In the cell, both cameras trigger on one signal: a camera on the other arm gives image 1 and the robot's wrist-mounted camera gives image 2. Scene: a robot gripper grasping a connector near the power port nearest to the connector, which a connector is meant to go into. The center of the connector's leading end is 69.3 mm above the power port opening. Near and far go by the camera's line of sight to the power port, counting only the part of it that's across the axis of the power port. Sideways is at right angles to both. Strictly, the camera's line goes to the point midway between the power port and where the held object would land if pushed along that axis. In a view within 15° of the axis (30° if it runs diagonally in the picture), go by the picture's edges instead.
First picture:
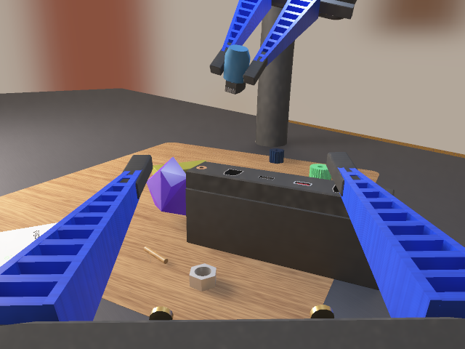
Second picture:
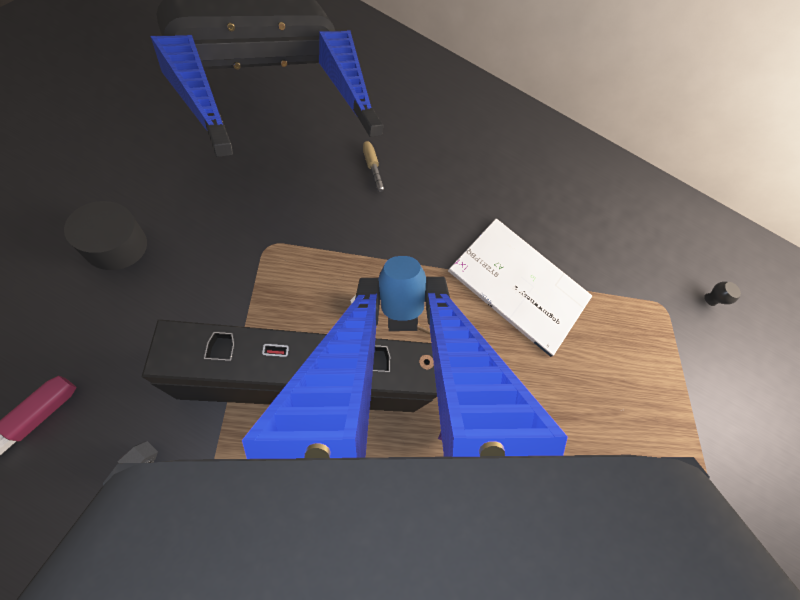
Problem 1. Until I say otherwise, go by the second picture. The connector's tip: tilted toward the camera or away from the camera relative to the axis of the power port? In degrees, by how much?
8° toward
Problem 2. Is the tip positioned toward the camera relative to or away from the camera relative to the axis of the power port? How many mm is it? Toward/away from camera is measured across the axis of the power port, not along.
0 mm
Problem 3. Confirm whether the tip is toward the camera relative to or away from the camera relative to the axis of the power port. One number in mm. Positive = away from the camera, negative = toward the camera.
0
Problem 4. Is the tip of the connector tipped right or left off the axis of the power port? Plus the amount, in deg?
19° right
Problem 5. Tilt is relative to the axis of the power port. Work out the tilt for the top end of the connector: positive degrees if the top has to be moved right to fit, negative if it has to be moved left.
+19°
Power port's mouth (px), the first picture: (232, 172)
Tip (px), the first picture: (234, 89)
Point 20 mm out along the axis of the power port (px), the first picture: (233, 149)
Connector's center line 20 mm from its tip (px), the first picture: (236, 65)
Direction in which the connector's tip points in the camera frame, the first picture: [-0.11, 0.79, 0.61]
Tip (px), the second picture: (402, 318)
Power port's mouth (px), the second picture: (378, 358)
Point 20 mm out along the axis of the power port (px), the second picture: (384, 349)
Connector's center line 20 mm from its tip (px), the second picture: (402, 289)
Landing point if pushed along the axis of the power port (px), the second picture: (378, 358)
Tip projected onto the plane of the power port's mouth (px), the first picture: (232, 172)
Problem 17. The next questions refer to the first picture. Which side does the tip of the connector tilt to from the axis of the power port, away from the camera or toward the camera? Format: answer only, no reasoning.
Away
